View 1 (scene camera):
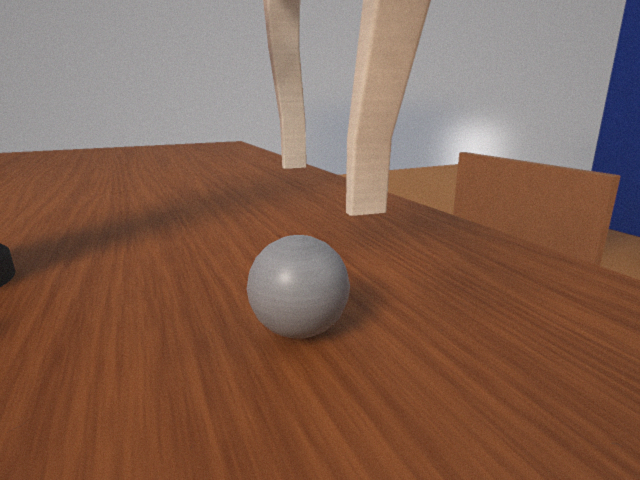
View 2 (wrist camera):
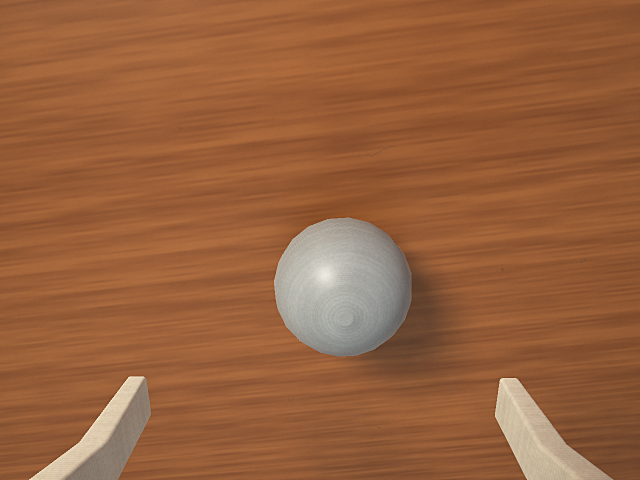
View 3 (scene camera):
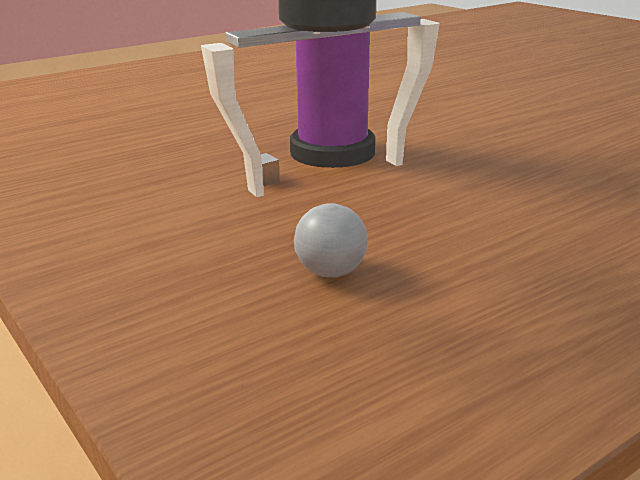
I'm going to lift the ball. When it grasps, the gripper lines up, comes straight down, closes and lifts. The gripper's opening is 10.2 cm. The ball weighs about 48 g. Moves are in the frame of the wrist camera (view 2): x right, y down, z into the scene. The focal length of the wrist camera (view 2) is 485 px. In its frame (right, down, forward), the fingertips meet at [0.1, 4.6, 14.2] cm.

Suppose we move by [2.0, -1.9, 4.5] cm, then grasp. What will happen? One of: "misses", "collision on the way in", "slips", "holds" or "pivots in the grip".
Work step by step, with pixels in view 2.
Open fingertips: [240, 310] and [505, 310]
Their height above the table: 3.3 cm
Way in: clear.
The fingers overlap it by 2.1 cm from their tips.
Width at the pads: 5.1 cm
Once gripped, the pads press on it about 15° from head-on.
Weight: about 48 g
Center of mass: [342, 286], 0.7 cm horizontally from the middle of where it's gripped
The pads can hold that.
Answer: holds

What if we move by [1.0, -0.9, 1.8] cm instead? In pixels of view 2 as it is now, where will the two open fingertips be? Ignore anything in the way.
[198, 353] and [508, 354]

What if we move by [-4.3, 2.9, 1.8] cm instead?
[37, 466] and [346, 467]

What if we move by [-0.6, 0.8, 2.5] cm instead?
[158, 397] and [454, 399]
